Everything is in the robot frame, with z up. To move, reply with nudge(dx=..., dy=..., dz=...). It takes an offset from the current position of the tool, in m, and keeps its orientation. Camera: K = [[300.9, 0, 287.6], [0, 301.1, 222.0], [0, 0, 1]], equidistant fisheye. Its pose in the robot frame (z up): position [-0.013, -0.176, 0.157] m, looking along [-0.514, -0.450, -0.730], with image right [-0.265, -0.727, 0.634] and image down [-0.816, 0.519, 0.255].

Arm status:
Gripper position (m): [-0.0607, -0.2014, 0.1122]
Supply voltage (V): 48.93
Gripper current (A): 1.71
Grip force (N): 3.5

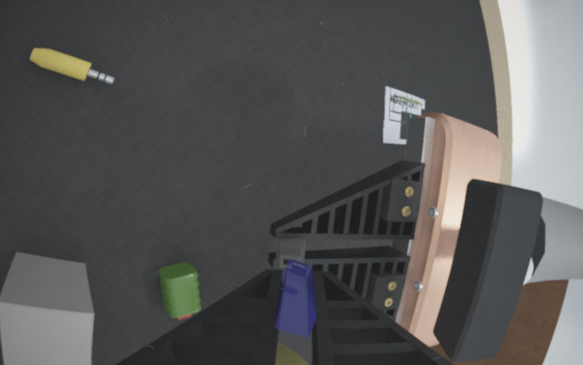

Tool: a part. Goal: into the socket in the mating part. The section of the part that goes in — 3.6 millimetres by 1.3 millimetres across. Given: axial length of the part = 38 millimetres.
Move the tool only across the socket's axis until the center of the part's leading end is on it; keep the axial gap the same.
nudge(dx=-0.0025, dy=0.0035, dz=-0.0017)
